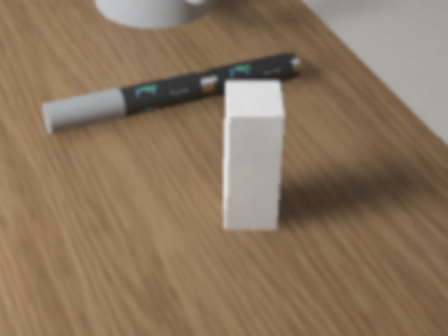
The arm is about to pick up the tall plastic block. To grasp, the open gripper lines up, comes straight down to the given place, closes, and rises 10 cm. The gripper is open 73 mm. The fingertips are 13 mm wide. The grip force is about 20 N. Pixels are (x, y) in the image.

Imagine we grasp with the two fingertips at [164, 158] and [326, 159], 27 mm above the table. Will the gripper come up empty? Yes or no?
No
